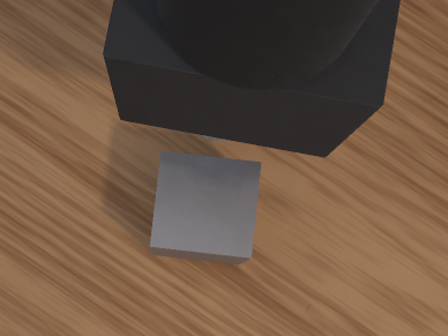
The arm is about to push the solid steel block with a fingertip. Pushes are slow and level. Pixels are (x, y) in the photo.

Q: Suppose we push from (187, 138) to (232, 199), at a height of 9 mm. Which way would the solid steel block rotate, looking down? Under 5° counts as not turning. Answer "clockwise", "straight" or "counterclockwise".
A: clockwise

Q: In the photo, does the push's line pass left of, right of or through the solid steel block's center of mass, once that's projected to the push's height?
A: Right of it

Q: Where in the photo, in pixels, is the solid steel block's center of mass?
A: (202, 212)

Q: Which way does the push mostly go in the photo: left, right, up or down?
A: down
